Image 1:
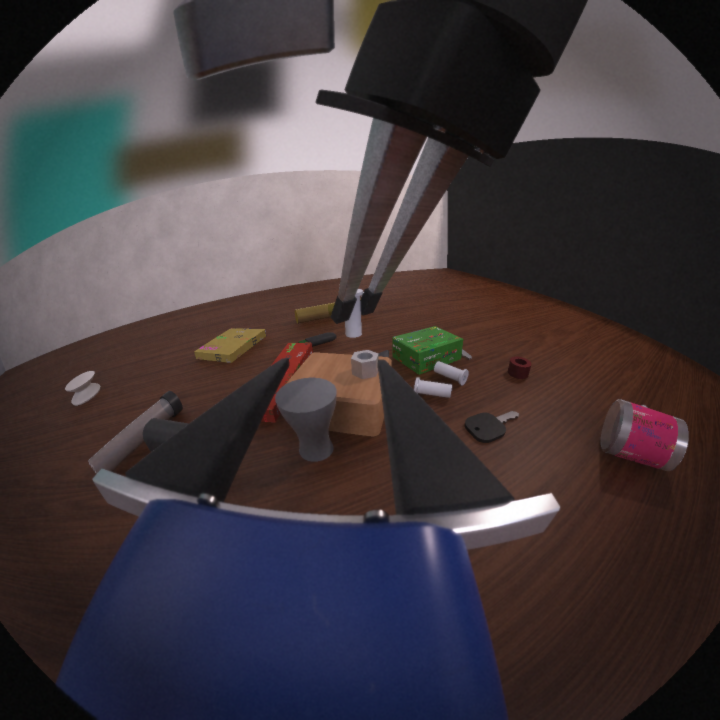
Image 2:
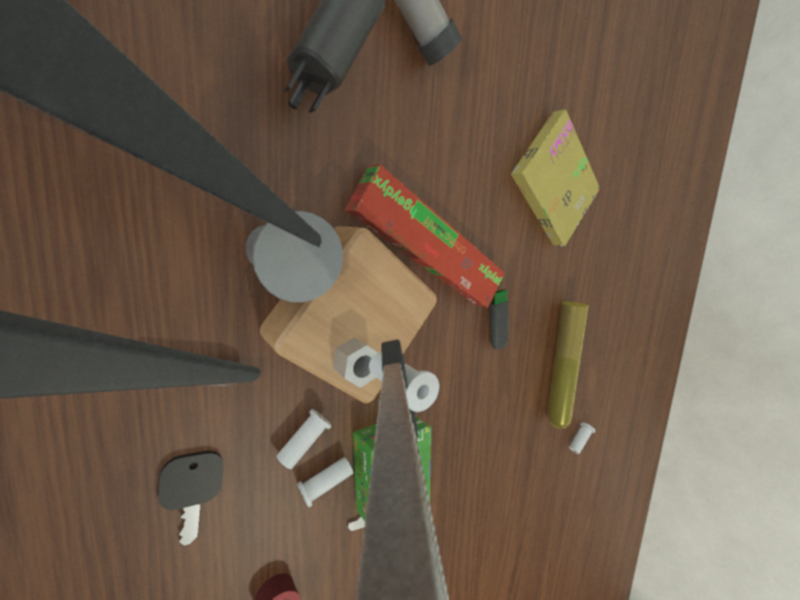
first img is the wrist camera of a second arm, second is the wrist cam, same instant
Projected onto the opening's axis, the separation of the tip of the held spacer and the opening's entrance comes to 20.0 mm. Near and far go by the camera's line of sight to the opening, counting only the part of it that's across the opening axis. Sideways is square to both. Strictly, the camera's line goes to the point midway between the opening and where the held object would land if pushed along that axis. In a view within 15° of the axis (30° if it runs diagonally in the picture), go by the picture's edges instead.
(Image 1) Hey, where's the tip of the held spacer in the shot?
(353, 334)

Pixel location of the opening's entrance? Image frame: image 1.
(364, 356)

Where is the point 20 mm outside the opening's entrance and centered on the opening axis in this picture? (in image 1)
(363, 330)

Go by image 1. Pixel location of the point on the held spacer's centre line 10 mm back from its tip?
(352, 320)

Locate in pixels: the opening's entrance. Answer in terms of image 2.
(363, 366)

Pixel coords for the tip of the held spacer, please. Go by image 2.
(380, 364)

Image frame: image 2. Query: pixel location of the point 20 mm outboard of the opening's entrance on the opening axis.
(385, 382)

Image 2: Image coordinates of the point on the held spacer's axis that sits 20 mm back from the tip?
(406, 381)

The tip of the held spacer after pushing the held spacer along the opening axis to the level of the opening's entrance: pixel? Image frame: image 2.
(358, 349)

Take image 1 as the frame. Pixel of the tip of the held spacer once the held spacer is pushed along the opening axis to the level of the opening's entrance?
(355, 360)

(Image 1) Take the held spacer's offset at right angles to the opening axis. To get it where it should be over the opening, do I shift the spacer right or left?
right

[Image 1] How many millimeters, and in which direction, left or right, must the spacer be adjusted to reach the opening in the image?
7.1 mm, right

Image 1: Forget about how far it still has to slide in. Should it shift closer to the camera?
No

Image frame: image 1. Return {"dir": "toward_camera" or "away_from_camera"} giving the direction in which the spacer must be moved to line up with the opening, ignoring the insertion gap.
{"dir": "away_from_camera"}
